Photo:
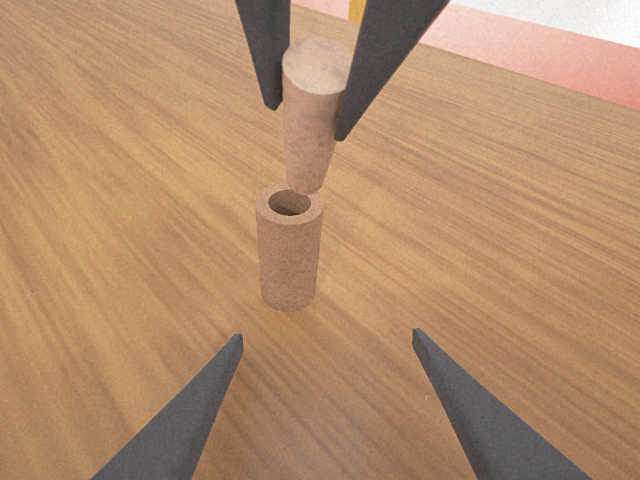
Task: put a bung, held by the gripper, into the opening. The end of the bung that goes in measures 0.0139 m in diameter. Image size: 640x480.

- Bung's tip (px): [304, 178]
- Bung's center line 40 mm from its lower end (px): [318, 78]
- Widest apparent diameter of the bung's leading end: 37 px
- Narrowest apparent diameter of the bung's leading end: 32 px
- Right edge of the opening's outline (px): [311, 202]
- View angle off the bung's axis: 31°
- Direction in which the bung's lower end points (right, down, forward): [-0.11, 0.36, 0.93]
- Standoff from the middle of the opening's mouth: 10.9 mm
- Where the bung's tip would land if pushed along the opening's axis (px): [303, 206]
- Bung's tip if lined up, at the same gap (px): [290, 174]

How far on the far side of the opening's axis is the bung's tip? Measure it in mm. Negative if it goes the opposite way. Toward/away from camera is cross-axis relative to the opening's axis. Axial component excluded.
-1.9

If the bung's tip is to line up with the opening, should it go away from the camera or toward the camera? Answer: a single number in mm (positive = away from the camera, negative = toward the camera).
1.9

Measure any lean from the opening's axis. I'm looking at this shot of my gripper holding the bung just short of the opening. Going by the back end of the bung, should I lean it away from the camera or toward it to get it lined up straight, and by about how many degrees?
Away from the camera, 26°

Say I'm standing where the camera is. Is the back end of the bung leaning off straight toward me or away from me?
Toward

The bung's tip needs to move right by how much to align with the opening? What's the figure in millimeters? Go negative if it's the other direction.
-4.6

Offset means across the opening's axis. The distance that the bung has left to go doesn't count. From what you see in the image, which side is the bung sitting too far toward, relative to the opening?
The right

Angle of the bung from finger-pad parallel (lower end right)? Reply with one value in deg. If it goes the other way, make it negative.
0

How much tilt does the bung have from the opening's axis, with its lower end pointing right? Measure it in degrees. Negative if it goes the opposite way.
-2
